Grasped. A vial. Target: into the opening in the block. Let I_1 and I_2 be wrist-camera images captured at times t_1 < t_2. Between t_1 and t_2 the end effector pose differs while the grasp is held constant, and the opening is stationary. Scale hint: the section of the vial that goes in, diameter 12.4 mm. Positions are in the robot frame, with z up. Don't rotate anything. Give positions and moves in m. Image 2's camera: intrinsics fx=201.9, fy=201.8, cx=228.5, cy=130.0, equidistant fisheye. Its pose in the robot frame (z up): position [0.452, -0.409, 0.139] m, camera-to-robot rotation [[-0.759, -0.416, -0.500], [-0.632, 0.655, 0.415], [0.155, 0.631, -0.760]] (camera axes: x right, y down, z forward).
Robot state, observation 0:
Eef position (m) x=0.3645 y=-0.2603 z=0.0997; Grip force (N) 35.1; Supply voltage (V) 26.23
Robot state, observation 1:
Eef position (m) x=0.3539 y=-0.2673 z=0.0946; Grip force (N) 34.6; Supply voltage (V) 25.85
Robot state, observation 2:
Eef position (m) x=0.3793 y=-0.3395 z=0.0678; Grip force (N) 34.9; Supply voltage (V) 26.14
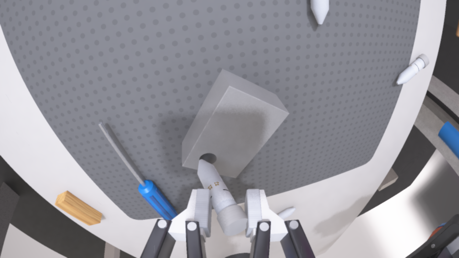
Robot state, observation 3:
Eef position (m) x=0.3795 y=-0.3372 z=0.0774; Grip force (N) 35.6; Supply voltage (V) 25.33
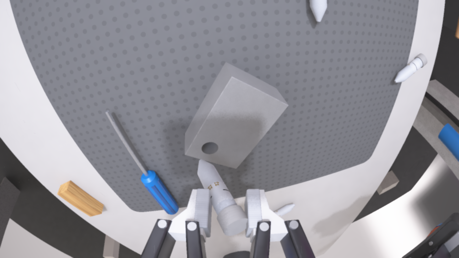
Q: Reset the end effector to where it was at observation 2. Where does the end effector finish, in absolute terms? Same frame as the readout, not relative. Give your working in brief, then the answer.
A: Now at x=0.3795 y=-0.3372 z=0.0774
Move by x=-0.0002 y=-0.0023 z=-0.0096
x: 0.3795 - 0.0002 = 0.3793
y: -0.3372 - 0.0023 = -0.3395
z: 0.0774 - 0.0096 = 0.0678
Answer: x=0.3793 y=-0.3395 z=0.0678
